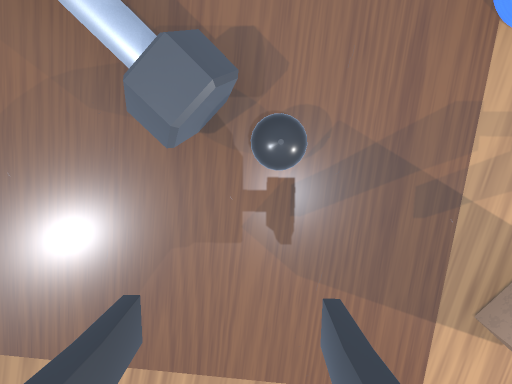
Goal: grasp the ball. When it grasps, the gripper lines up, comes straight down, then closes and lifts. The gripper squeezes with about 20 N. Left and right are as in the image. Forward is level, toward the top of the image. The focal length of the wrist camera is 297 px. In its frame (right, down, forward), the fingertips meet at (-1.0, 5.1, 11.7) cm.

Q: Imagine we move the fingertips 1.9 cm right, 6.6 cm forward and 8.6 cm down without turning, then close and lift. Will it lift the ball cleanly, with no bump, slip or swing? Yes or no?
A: Yes

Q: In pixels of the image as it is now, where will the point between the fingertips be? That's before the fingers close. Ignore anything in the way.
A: (271, 150)

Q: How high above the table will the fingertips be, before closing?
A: 0.9 cm

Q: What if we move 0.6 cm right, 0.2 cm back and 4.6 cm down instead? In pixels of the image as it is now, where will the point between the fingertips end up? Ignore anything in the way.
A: (250, 276)

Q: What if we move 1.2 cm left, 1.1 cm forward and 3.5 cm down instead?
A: (213, 260)

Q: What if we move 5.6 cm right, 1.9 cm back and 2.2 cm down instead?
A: (354, 332)

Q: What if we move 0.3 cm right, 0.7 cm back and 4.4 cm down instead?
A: (245, 287)

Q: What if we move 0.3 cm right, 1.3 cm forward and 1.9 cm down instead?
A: (242, 269)

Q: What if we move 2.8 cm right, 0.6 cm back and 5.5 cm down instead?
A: (287, 274)

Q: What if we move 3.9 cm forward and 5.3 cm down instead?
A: (239, 200)

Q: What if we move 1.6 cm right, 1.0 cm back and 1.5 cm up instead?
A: (273, 373)
